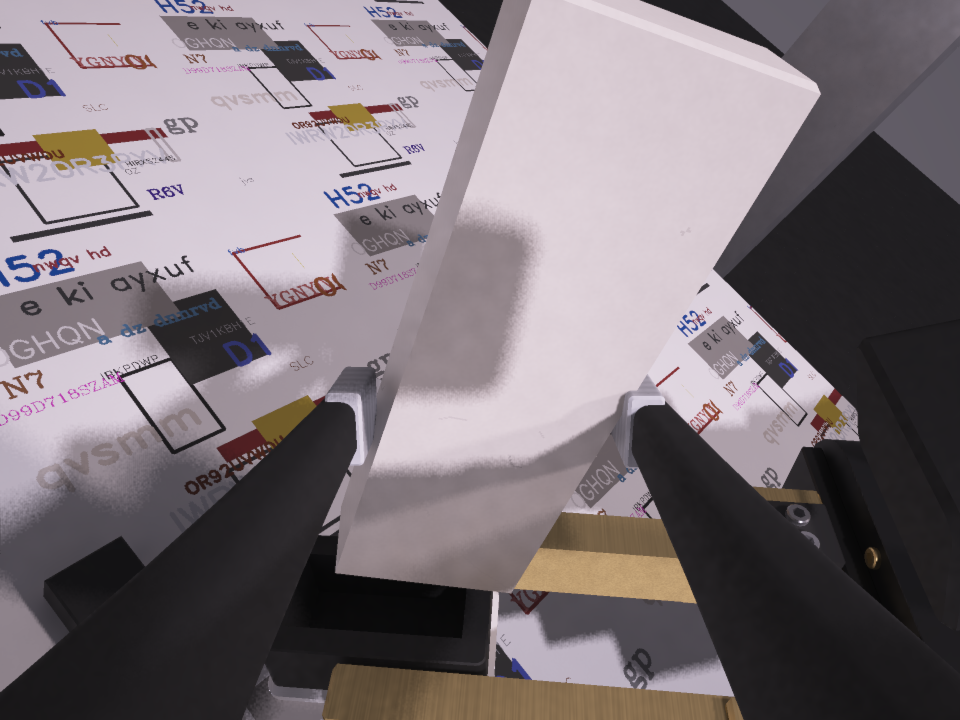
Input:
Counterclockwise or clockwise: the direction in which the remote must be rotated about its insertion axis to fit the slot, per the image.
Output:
clockwise
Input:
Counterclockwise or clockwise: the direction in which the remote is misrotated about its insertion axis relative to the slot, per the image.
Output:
counterclockwise
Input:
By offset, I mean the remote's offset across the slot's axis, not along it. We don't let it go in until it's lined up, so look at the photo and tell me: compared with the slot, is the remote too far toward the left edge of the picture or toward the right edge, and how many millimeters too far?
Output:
Toward the right edge, 10.9 mm
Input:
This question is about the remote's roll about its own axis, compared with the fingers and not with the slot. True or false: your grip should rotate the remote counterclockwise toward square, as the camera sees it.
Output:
False
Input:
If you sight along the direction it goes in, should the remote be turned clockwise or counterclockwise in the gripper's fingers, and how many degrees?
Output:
Clockwise, 6 degrees
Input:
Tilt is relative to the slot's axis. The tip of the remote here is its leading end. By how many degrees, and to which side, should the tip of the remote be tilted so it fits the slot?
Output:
19° to the right
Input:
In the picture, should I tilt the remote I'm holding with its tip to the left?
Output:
No
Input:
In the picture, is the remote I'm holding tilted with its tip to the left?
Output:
Yes
